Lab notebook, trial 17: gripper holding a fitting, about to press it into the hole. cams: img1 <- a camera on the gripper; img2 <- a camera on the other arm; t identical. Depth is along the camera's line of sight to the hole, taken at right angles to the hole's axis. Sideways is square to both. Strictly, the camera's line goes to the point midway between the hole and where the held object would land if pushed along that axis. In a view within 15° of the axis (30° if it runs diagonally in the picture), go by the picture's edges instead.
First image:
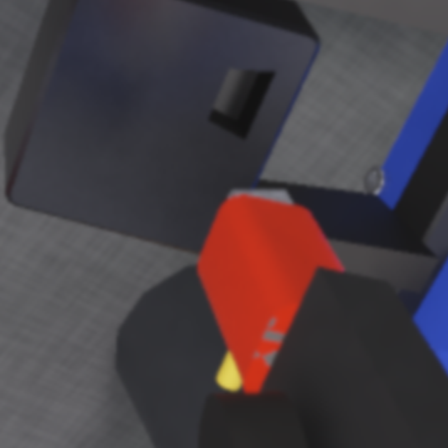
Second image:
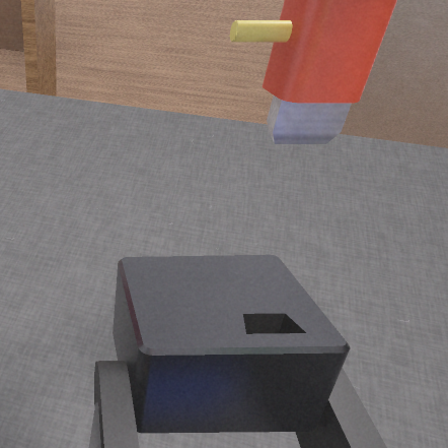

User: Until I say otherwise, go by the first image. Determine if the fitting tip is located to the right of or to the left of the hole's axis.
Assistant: Left

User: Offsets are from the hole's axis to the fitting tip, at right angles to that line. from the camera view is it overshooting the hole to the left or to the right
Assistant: to the left

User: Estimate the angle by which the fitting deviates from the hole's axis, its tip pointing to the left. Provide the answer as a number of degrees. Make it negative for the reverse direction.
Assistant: 3

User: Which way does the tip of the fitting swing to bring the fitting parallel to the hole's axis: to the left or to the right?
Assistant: Right

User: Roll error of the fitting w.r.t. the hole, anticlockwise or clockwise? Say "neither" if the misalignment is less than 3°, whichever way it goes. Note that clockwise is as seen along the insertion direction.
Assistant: neither

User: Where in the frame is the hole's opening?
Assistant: (239, 100)

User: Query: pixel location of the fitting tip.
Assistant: (240, 216)

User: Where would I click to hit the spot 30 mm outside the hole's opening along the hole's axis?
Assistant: (295, 228)

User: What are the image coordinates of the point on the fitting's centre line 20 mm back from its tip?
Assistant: (296, 330)

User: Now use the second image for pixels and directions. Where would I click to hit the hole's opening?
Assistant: (270, 323)

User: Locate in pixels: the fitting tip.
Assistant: (294, 139)

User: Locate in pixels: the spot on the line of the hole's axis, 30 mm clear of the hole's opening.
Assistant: (330, 121)

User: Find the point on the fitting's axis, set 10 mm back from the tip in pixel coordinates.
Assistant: (320, 54)

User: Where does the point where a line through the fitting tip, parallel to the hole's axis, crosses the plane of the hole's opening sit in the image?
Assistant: (249, 308)

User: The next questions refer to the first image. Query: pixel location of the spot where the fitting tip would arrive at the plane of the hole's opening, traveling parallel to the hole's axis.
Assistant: (200, 104)
